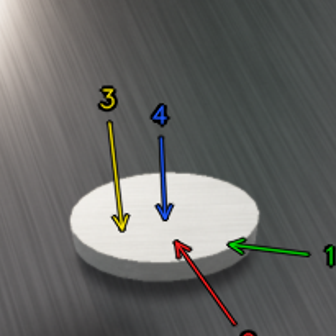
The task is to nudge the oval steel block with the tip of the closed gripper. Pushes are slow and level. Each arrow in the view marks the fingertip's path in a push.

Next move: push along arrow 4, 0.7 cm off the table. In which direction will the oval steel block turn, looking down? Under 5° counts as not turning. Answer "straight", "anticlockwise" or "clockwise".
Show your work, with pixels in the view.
The push goes from (161, 137) to (165, 218).
In the view, it goes mostly down.
The center of mass is at (164, 226).
The push's line passes through the center of mass.
Pushing down, through the center of mass, slides it with almost no turn.
Answer: straight
